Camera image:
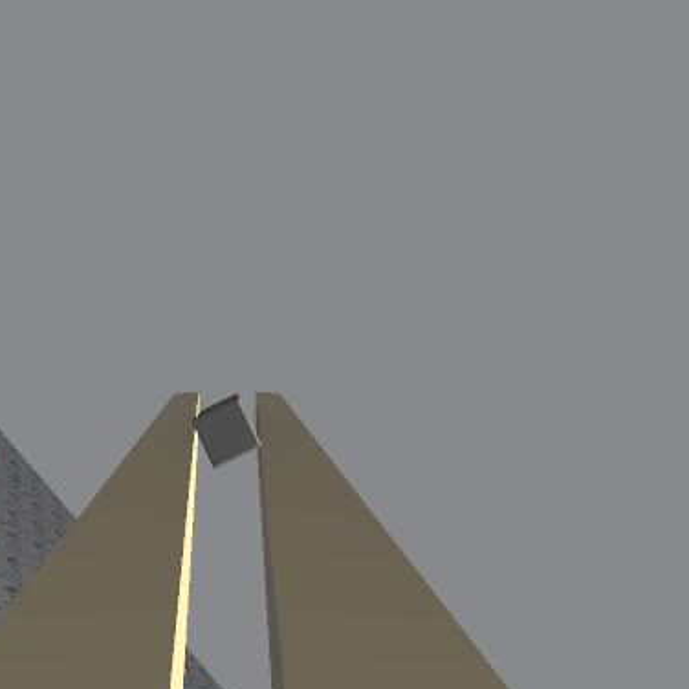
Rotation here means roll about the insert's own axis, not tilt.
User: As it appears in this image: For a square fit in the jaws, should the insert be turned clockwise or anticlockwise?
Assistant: Clockwise
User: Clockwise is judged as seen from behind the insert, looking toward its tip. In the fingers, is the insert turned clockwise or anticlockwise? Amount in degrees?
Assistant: Anticlockwise, 26 deg
